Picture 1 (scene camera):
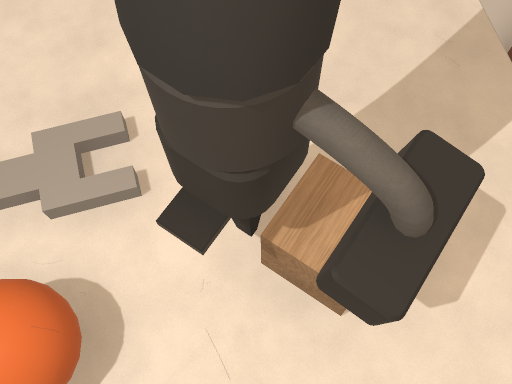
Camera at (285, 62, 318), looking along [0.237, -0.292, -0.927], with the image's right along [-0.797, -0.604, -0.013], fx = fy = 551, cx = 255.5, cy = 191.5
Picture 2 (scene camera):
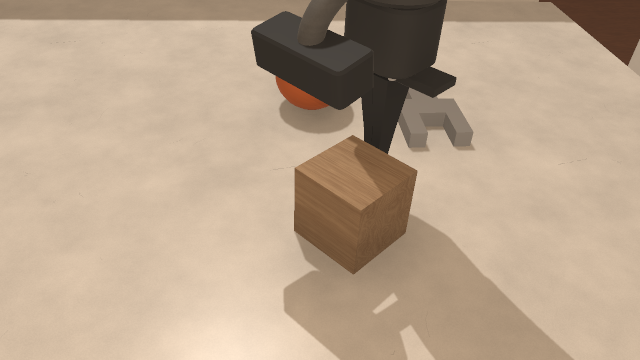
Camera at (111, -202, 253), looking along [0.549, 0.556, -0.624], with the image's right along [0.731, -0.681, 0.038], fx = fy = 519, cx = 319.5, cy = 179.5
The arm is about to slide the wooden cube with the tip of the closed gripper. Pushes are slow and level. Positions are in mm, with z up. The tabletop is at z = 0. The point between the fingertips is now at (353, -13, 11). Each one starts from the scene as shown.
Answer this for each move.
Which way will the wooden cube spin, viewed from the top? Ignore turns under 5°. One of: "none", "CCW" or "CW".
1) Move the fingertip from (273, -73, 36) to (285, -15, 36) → CW
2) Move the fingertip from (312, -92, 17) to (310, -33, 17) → none
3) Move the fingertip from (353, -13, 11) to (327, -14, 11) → CCW
